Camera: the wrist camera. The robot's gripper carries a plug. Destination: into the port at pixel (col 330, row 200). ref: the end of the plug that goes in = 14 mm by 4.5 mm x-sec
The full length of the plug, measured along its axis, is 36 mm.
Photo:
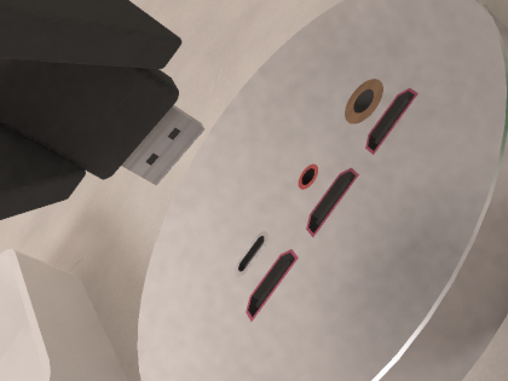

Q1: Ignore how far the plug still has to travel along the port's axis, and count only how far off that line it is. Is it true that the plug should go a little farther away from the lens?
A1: No
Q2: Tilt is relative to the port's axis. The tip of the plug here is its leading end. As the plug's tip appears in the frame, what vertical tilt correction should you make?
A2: Tip tilted up
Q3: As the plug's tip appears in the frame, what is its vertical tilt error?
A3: Tip tilted down
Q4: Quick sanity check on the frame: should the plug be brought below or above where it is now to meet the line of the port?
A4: Above
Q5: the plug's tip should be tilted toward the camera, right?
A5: yes
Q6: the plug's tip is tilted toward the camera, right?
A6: no
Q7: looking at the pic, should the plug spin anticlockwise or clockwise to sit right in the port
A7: anticlockwise
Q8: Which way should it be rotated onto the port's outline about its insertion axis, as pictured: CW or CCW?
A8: CCW
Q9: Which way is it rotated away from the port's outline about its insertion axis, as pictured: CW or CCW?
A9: CW
